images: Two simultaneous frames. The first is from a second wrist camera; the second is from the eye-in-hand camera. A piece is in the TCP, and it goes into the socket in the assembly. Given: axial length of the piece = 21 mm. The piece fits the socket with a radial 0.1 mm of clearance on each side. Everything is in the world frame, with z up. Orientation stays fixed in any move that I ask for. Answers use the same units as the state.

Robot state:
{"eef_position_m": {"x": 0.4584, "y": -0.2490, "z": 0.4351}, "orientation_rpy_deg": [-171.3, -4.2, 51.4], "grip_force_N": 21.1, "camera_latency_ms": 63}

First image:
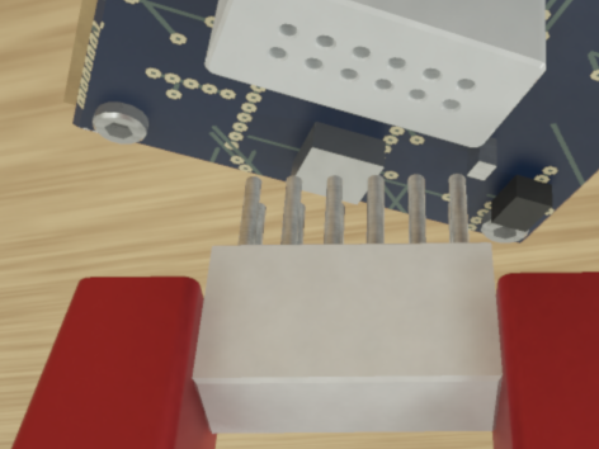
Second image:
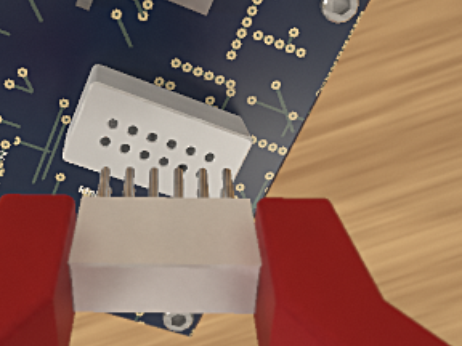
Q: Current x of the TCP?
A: 0.4584 m
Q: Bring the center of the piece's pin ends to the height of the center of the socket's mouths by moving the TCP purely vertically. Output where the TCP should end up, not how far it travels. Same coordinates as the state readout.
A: {"x": 0.4584, "y": -0.2490, "z": 0.4222}
